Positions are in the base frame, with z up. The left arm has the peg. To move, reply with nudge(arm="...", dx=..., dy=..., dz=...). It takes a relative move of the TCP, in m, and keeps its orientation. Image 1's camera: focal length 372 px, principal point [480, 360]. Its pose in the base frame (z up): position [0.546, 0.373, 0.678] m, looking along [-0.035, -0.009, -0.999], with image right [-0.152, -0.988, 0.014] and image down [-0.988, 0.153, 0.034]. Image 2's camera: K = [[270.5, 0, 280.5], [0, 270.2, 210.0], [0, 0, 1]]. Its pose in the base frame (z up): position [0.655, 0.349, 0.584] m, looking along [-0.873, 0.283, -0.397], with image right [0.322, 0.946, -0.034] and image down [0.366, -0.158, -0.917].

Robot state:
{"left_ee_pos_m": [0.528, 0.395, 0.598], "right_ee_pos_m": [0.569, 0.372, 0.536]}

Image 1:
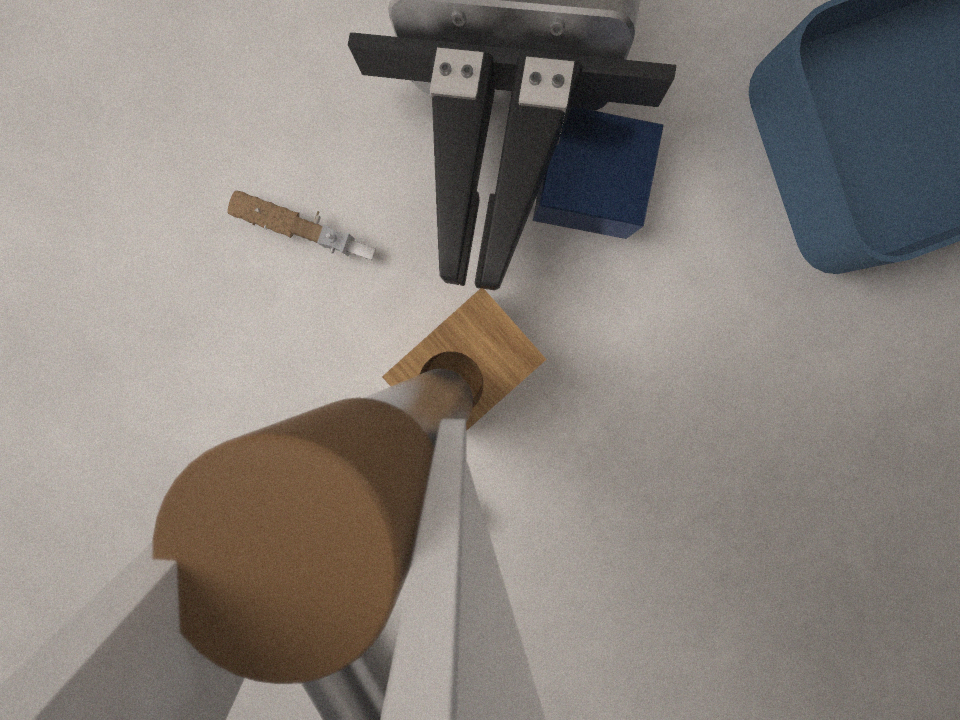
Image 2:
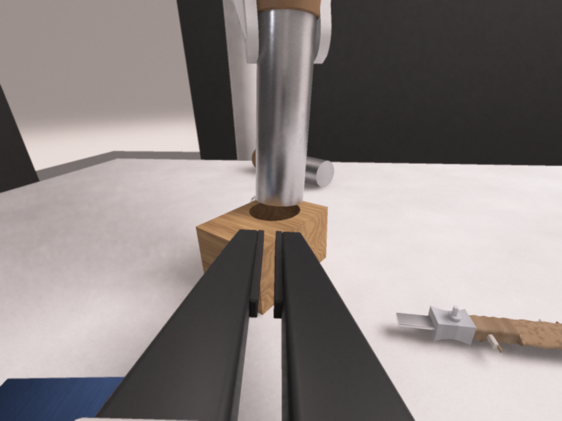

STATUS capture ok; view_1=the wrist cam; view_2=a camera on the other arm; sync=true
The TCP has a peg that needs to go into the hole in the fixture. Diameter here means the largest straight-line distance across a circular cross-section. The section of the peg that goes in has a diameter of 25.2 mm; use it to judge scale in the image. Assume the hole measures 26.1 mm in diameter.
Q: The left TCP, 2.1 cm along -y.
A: nudge(arm="left", dx=0.000, dy=-0.021, dz=0.000)
